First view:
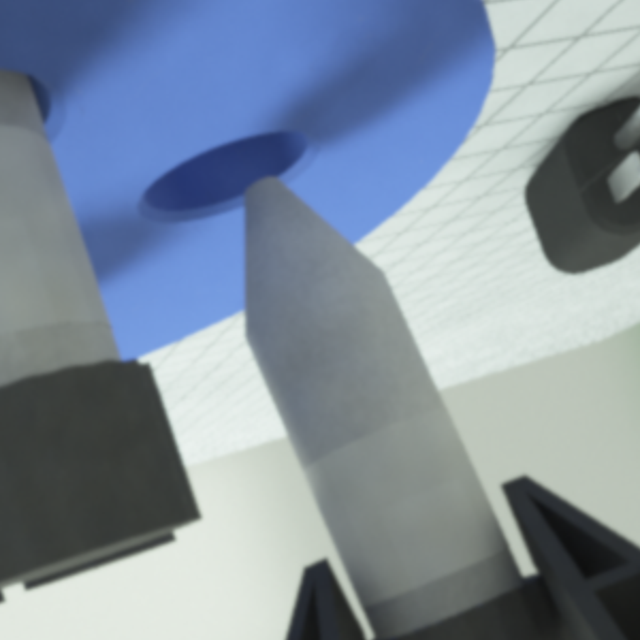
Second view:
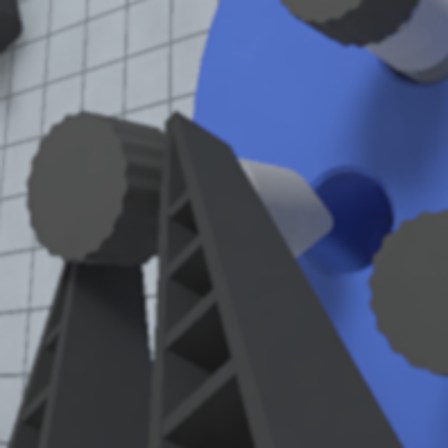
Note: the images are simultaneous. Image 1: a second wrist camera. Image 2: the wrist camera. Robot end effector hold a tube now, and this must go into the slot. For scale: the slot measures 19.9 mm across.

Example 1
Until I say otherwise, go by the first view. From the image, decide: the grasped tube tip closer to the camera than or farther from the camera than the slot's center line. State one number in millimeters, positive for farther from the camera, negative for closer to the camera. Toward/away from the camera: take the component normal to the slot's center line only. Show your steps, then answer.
The first view: leading end at [261, 187], slot at [229, 180]
The second view: leading end at [323, 222], slot at [343, 220]
Let g be the gap along the axis, d the offset away from the first view's camera, and s the offset to the right in the first view
s ≈ 3.2 mm
In the first view it looks 2.0 mm out along the axis: 0.95 g + 0.33 d = 2.0
In the second view it looks 1.6 mm across the axis (down is positive): -0.62 d + 0.79 s = 1.6
Solving: g = 1.6 mm, d = 1.5 mm
Answer: +1.5

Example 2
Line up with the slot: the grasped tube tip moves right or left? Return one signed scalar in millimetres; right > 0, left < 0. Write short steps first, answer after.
Leading end at [261, 187], slot at [229, 180]
Gap along the axis ≈ 1.6 mm
Pushed straight in, it lands at [257, 174]
Its miss has a component of 28.5 px right
Scale that way ≈ 8.76 px/mm
Offset = 28.5 / 8.76 = 3.3 mm
Answer: -3.3

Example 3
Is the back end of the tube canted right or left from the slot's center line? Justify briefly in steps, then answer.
Leading end at [261, 187]
50 mm back along its center line: [440, 590]
If it were straight, that would be at [404, 600]
The difference has a component of 35.9 px right
At about 9.13 px/mm, that's 35.9 / 9.13 = 3.9 mm
Its back end leans asin(3.9 / 50) = 4° that way, so its leading end points left
Answer: right

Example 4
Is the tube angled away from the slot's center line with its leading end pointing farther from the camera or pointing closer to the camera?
farther
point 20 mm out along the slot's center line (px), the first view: [285, 344]
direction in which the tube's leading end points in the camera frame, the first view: [-0.39, -0.91, 0.13]
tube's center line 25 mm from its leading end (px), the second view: [244, 210]
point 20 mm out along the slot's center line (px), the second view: [286, 199]
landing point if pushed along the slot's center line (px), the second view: [327, 223]

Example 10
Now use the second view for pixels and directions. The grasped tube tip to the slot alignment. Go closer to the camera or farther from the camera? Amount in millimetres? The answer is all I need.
3.2 mm closer

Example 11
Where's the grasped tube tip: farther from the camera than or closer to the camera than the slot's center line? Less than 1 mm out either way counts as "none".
farther
